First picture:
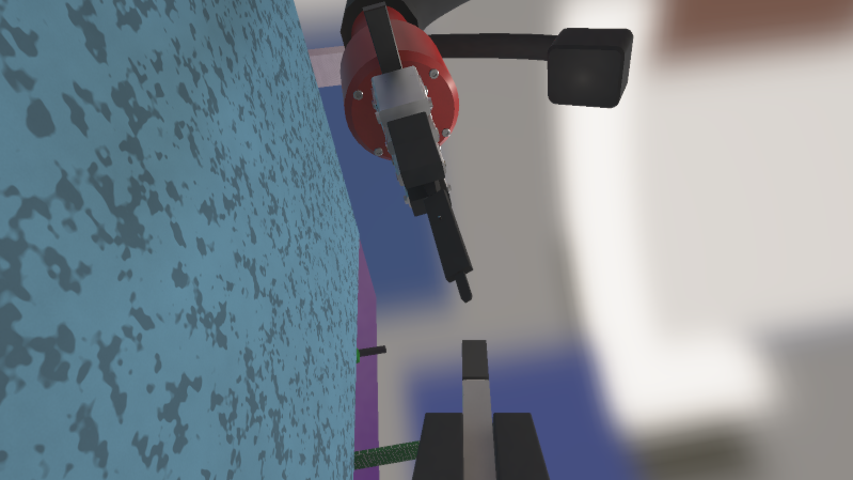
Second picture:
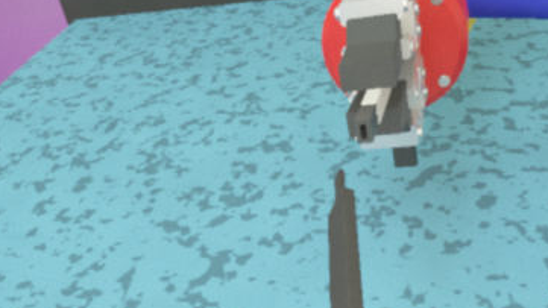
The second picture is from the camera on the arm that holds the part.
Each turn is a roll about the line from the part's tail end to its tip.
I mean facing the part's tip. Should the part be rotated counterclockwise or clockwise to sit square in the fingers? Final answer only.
clockwise
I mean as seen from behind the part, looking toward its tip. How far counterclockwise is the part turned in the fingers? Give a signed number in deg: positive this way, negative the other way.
-20
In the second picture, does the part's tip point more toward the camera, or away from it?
away
